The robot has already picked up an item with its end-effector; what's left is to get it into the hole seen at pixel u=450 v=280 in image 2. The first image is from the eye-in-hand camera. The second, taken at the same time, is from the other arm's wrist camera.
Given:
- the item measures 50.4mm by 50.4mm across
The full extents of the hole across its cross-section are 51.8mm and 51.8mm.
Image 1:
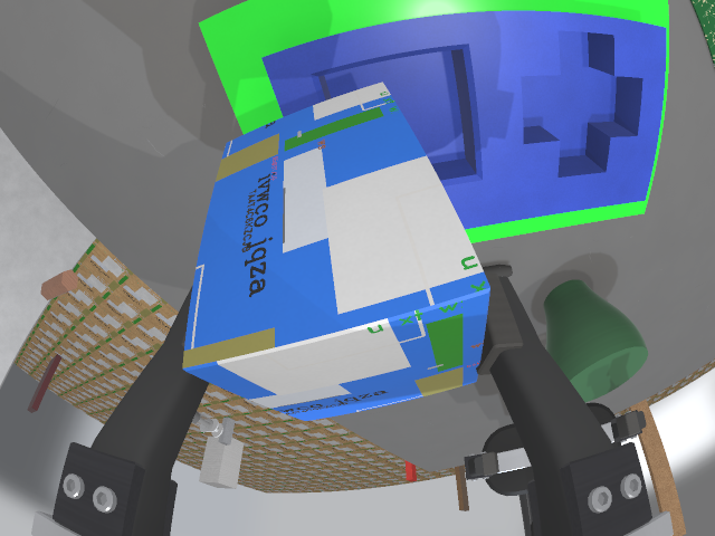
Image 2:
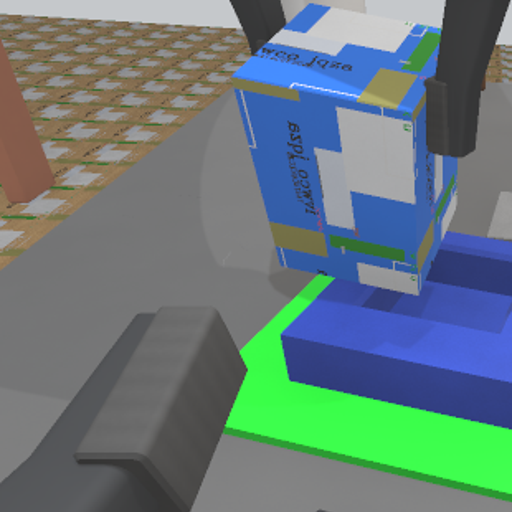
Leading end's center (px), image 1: (329, 171)
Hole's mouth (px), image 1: (406, 127)
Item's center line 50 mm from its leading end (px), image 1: (349, 295)
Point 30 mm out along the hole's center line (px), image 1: (419, 157)
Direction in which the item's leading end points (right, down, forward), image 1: [-0.14, -0.80, 0.58]
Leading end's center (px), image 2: (374, 236)
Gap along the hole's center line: 16 mm
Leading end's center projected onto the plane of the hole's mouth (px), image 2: (377, 272)
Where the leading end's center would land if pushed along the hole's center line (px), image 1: (332, 153)
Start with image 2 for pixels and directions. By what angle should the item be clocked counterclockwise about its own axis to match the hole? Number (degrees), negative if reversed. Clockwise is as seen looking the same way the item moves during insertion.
-4
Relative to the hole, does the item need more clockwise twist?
Yes.
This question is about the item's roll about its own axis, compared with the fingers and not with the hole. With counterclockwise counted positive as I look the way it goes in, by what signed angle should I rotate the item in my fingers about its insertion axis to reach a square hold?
-18°
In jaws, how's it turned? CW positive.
-18°
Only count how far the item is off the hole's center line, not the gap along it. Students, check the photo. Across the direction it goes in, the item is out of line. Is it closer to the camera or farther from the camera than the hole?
Farther
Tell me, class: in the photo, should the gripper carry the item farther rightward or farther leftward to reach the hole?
It should carry it farther rightward.
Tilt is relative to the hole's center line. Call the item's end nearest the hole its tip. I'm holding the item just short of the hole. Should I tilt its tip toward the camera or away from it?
Toward the camera.
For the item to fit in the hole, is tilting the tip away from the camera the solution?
No
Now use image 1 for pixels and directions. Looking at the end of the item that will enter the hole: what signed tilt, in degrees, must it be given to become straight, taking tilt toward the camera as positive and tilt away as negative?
-12°
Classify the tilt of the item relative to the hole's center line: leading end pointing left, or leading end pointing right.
Left
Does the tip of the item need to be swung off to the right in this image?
Yes.
